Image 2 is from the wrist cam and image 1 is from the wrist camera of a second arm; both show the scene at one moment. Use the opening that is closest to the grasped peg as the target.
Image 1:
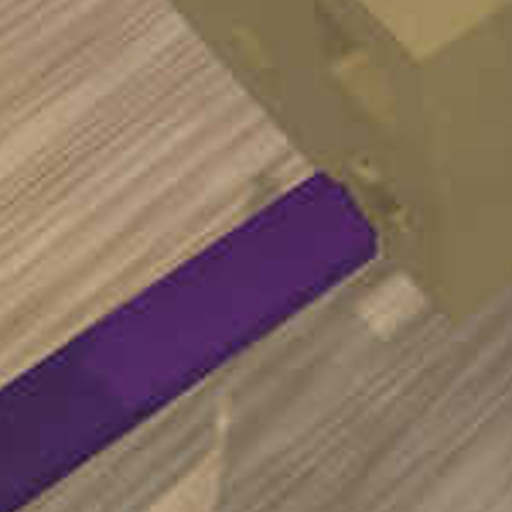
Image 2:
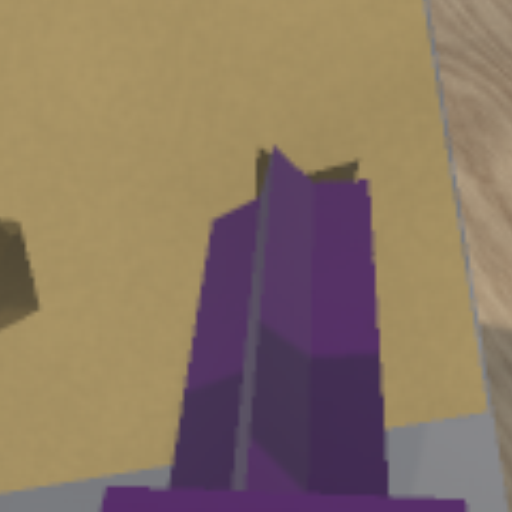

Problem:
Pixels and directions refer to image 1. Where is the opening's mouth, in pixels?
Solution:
x=381, y=194
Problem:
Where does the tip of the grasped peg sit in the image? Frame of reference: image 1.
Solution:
x=354, y=210
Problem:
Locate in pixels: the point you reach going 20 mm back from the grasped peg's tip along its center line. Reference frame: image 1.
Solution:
x=192, y=323
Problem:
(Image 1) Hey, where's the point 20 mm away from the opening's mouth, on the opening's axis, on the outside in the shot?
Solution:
x=223, y=306
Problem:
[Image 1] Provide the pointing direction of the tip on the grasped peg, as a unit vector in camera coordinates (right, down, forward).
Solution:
[0.79, -0.56, 0.23]
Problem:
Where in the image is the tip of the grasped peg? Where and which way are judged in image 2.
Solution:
x=297, y=222
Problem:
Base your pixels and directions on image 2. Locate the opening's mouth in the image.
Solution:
x=299, y=220
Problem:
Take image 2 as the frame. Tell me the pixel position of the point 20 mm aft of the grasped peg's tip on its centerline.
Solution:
x=292, y=337
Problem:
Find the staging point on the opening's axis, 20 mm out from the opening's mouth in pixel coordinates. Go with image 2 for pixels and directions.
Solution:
x=299, y=318
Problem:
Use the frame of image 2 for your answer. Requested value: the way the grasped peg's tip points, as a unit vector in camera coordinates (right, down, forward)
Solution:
[-0.02, -0.37, 0.93]
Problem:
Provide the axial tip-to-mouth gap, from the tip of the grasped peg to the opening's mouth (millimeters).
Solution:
3.5 mm
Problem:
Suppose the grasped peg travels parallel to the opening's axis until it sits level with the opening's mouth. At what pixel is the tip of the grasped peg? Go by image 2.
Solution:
x=297, y=207
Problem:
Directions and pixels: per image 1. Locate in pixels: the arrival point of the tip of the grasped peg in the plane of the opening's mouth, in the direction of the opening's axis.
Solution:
x=381, y=191
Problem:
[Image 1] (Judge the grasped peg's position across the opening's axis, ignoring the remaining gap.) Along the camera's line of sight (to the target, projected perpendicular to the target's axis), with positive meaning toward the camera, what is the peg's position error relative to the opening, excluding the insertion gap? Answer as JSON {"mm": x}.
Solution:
{"mm": 0.8}
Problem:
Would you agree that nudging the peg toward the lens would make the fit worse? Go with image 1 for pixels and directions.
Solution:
Yes
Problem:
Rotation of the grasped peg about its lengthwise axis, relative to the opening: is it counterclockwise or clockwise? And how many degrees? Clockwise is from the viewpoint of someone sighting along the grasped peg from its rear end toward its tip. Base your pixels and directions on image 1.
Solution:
Clockwise, 12°
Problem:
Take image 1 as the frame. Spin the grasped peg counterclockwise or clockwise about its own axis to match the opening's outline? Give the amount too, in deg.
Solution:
Counterclockwise, 12°
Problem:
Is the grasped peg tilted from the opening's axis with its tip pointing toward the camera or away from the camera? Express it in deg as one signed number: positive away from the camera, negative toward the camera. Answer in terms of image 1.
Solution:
-2
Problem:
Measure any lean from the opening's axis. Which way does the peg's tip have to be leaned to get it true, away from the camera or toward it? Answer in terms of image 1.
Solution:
Away
